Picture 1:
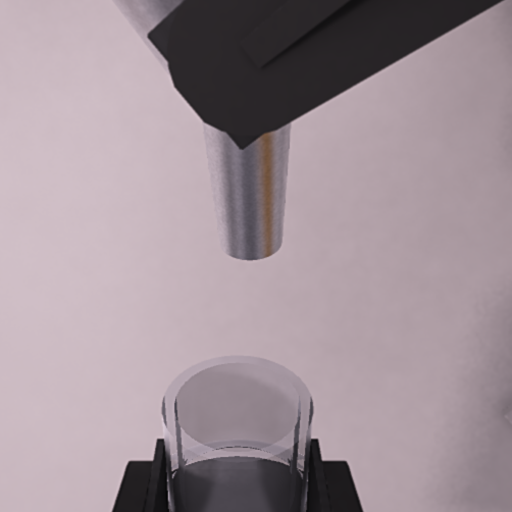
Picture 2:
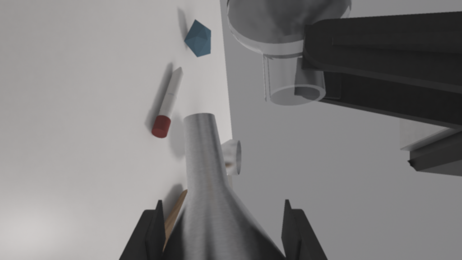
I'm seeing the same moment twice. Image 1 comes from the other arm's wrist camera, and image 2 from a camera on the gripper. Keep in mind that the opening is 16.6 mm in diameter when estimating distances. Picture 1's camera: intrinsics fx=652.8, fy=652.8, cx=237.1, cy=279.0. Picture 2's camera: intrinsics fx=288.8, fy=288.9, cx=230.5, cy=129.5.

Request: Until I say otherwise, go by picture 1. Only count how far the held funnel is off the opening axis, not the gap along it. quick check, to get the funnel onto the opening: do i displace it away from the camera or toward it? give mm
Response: toward the camera, 32.2 mm
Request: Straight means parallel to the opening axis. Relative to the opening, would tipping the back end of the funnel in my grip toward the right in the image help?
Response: Yes
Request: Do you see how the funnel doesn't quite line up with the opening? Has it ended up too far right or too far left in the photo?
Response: It's ended up too far right.
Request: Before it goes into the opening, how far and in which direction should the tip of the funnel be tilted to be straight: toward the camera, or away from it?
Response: 8° toward the camera
